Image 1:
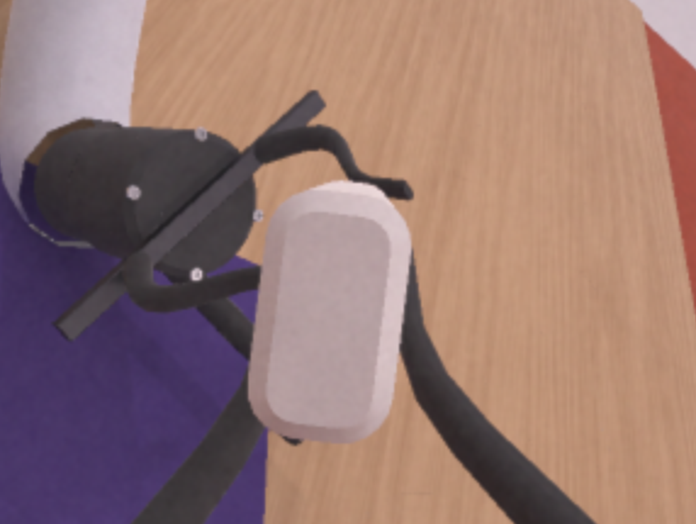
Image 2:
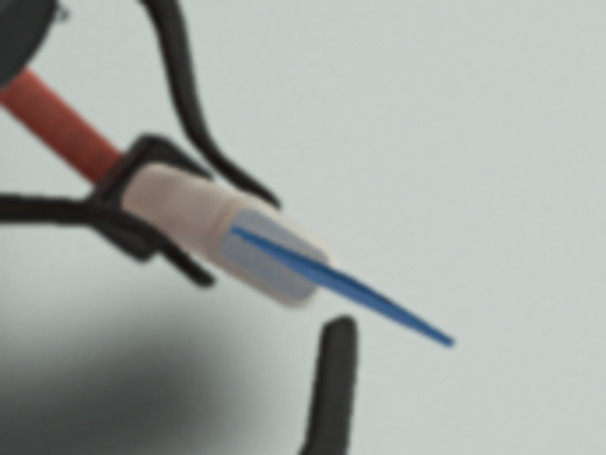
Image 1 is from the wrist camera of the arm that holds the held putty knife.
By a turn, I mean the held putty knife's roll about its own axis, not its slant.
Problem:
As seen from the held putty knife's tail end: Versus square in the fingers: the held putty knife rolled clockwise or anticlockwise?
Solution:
clockwise
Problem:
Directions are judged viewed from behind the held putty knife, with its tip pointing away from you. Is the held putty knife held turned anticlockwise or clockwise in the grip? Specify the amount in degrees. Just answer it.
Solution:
10° clockwise
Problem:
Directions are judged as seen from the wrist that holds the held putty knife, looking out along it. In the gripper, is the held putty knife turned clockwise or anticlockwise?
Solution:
clockwise
